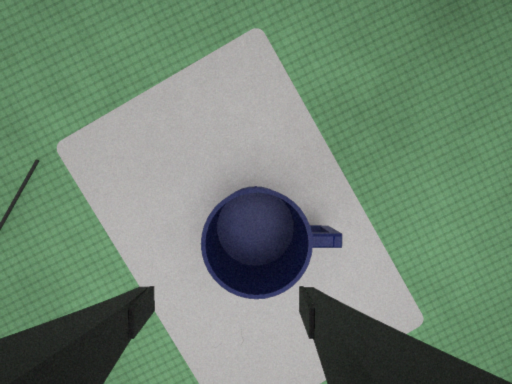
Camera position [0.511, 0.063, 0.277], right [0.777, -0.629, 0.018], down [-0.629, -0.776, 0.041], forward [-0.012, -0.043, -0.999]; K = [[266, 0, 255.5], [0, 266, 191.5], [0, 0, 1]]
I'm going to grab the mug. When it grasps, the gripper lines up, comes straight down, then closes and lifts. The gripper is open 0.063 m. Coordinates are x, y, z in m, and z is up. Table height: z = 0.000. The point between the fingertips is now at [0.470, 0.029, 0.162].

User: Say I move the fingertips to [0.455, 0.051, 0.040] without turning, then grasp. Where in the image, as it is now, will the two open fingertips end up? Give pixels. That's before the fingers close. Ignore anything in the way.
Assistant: [175, 230] and [245, 230]

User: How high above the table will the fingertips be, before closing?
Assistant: 0.040 m

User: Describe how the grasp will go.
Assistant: It's held firmly, and lifts cleanly.

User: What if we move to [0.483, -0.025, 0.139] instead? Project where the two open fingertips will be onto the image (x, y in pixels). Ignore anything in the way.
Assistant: [254, 342] and [371, 342]

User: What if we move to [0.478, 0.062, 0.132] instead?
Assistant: [147, 219] and [263, 220]
